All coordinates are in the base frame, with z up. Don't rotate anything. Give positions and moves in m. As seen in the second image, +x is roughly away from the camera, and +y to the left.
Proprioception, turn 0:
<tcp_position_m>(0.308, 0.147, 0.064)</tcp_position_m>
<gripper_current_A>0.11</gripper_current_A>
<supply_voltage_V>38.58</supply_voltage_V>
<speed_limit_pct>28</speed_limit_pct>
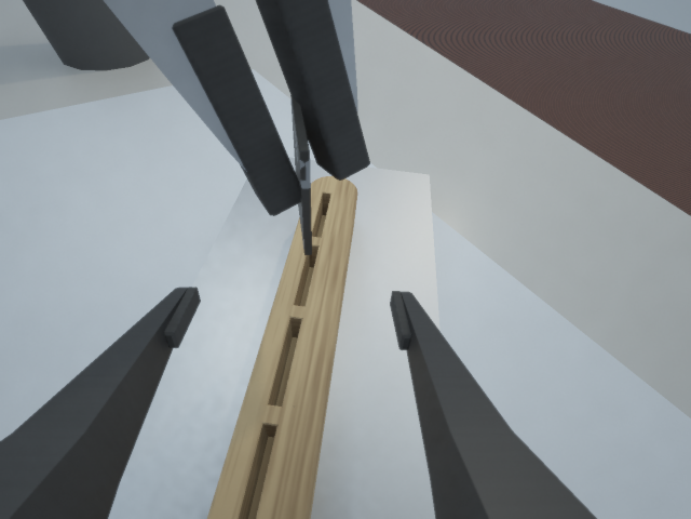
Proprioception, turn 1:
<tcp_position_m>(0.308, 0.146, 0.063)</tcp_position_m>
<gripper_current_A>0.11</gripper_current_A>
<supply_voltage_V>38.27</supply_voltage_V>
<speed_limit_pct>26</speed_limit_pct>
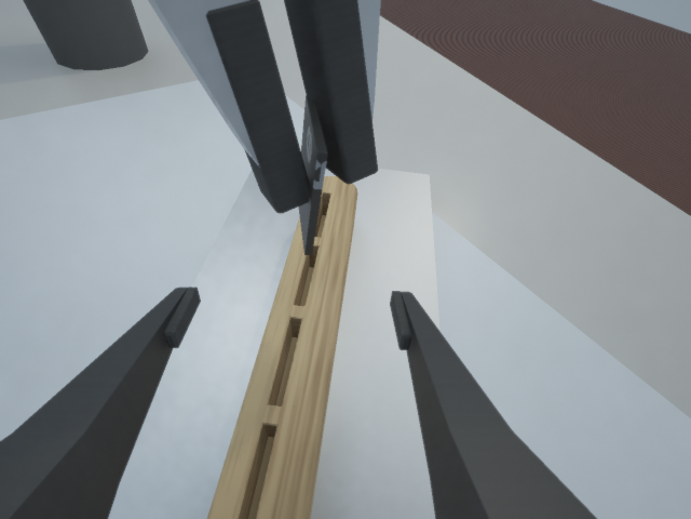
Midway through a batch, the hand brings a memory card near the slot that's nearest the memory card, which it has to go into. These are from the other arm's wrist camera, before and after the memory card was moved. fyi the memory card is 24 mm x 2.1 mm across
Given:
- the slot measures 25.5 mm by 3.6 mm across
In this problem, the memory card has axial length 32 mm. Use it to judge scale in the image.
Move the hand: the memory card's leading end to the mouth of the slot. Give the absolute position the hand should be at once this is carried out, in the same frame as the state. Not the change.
(0.306, 0.146, 0.042)
